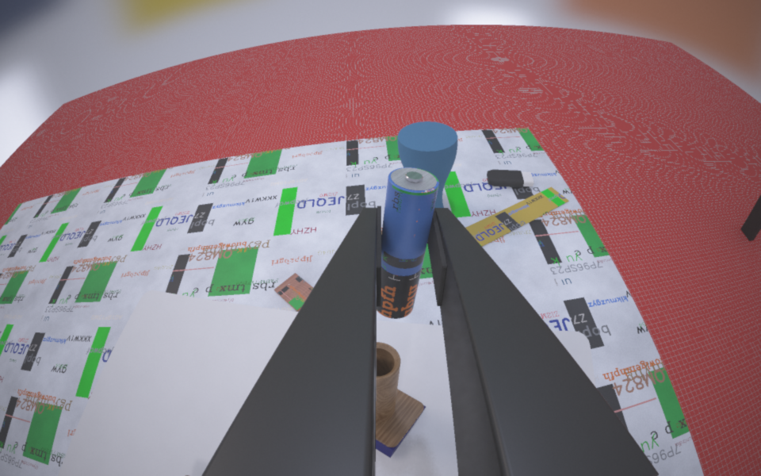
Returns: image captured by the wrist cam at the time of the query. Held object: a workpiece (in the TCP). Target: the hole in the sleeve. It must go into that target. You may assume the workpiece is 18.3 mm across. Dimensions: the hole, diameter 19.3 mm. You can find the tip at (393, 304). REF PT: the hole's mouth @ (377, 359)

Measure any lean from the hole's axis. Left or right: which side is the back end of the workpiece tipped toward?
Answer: Right
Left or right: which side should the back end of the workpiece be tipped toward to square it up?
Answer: Left
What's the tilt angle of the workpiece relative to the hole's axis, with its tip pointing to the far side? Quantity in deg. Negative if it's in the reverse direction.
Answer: 1
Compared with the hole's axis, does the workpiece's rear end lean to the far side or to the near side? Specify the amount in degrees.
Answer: 1° to the near side
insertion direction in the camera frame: [-0.03, 0.80, 0.59]
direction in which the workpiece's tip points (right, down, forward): [-0.09, 0.79, 0.61]
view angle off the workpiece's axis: 43°
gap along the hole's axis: 44 mm
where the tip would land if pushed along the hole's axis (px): (389, 360)
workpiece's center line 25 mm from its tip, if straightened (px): (396, 262)
